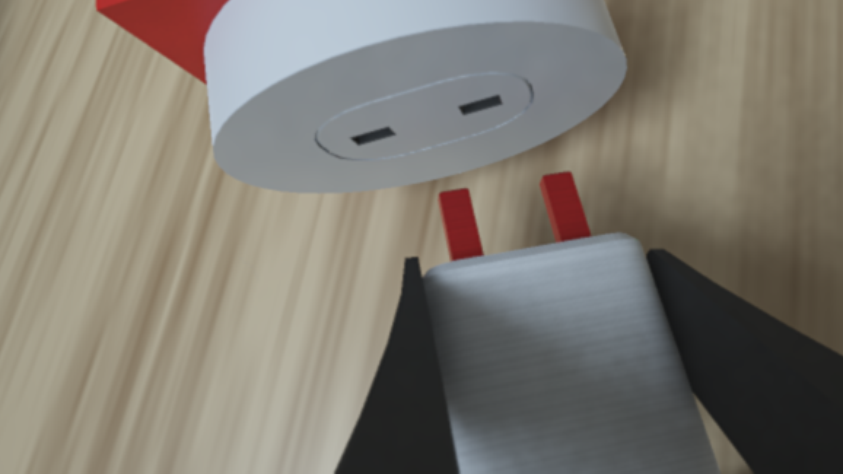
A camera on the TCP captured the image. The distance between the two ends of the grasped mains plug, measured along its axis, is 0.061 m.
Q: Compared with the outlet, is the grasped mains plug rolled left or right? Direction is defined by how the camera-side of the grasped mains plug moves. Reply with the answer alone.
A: Right
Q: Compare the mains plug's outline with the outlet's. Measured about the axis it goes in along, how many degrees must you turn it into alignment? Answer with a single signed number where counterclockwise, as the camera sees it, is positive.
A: +17 degrees
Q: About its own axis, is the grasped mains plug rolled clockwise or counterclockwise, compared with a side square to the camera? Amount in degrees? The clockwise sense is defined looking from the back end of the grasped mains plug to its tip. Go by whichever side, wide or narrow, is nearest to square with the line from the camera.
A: Clockwise, 13°
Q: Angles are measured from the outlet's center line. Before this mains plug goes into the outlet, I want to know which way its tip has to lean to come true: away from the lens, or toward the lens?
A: Toward the lens
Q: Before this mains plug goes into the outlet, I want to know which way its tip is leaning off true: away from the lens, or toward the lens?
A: Away from the lens
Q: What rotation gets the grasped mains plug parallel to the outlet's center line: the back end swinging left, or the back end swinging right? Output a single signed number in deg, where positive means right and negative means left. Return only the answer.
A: 1
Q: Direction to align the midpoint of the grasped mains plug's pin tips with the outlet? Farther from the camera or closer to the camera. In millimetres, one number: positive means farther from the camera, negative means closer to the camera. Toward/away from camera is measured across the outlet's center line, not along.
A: -17.0
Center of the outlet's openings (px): (426, 120)
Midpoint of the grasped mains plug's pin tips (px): (504, 183)
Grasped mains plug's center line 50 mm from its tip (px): (574, 454)
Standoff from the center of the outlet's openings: 11.6 mm
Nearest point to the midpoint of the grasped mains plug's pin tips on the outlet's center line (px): (439, 177)
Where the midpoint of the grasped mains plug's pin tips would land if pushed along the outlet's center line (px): (490, 132)
